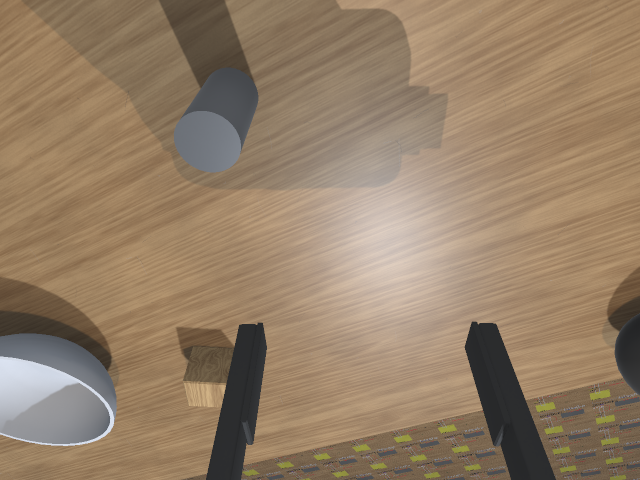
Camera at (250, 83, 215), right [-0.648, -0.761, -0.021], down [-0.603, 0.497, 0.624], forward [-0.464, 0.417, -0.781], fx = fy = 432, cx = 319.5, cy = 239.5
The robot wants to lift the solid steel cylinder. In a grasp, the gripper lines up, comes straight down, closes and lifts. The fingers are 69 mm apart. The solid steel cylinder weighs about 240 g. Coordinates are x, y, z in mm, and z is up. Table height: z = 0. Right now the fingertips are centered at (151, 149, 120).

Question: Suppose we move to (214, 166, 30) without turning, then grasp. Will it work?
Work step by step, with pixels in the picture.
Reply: Open fingertips: (166, 124) and (317, 121)
Their height above the table: 30 mm
Way in: clear.
The fingers overlap it by 24 mm from their tips.
Width at the pads: 27 mm
Once gripped, the pads press on it head-on.
Weight: about 240 g
Center of mass: (220, 116), 2 mm horizontally from the middle of where it's gripped
The pads can hold that.
Answer: Yes
